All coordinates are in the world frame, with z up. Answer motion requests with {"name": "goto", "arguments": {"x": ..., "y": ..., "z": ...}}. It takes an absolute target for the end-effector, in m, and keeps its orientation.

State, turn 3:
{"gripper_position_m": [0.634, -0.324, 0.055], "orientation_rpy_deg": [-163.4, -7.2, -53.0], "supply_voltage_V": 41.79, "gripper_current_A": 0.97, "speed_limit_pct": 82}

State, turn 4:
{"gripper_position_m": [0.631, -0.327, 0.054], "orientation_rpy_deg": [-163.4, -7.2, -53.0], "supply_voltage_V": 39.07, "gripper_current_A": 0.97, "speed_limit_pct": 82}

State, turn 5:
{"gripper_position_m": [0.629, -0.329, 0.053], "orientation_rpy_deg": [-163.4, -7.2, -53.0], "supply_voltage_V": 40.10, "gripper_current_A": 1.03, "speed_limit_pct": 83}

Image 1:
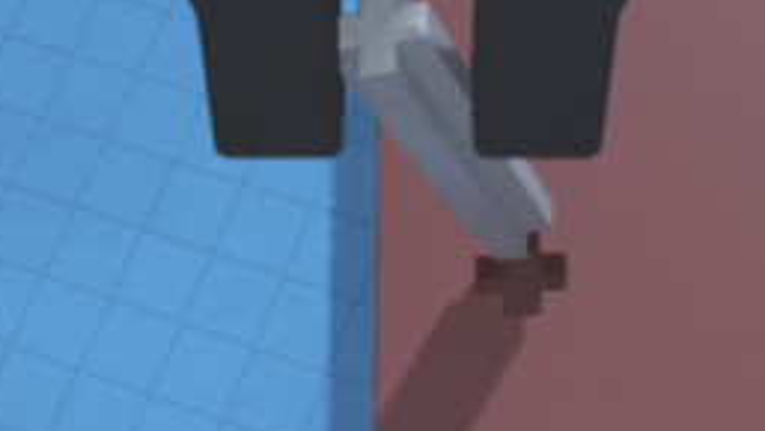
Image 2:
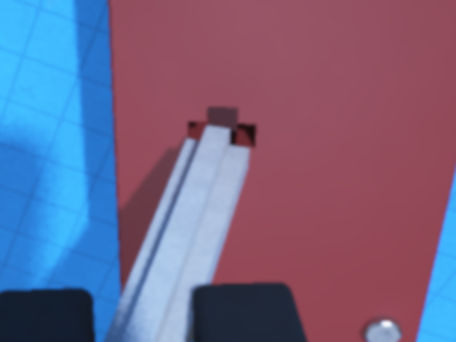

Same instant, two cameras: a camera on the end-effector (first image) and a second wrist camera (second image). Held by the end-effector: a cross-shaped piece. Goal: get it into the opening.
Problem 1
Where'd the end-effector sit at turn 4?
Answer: [0.631, -0.327, 0.054]
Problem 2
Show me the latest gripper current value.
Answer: 1.03 A
